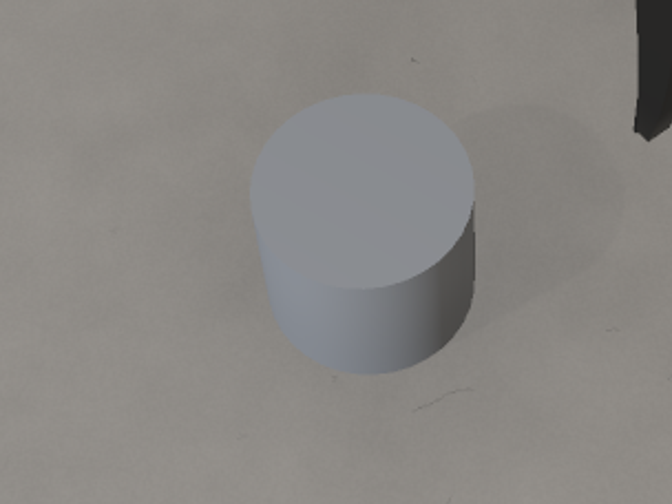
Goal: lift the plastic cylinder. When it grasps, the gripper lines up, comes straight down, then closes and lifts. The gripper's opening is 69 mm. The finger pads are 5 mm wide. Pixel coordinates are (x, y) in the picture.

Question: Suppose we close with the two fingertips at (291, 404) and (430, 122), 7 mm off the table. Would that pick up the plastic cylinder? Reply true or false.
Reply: true
